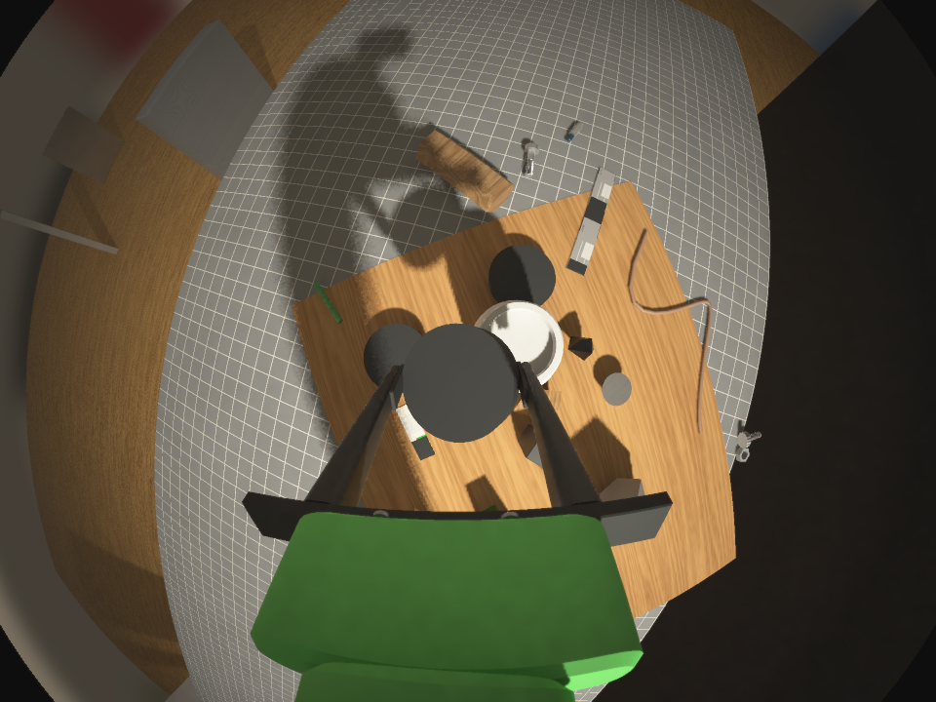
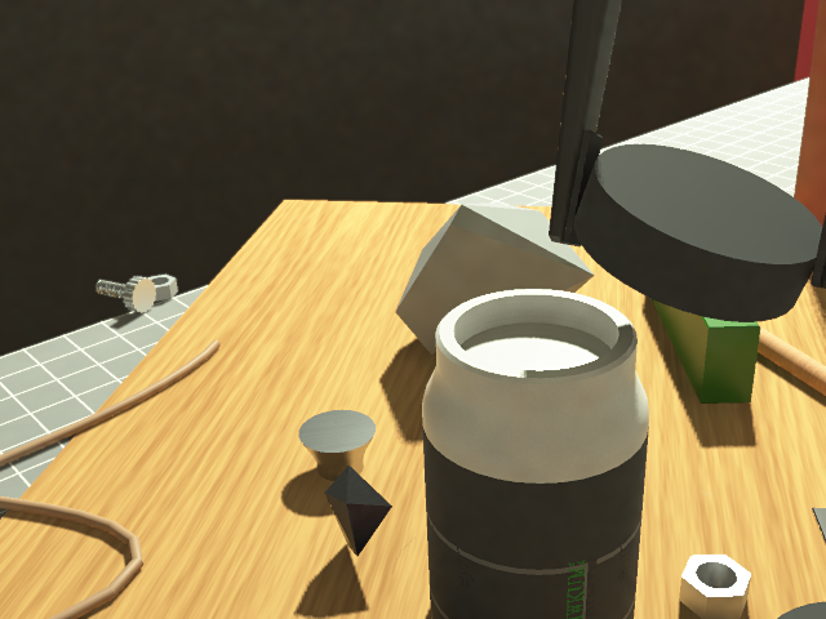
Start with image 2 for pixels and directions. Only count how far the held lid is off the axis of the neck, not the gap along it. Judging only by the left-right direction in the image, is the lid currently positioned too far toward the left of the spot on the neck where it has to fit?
No

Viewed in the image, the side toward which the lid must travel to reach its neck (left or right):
Left

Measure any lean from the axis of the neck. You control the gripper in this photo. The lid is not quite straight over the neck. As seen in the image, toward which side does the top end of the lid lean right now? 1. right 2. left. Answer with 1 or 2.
1

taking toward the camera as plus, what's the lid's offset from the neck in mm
-8.3 mm

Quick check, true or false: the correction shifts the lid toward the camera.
True

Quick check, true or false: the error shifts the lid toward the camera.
False

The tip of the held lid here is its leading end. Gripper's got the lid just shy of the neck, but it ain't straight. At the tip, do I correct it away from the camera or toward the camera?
Toward

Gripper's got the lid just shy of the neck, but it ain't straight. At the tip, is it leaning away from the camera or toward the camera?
Away
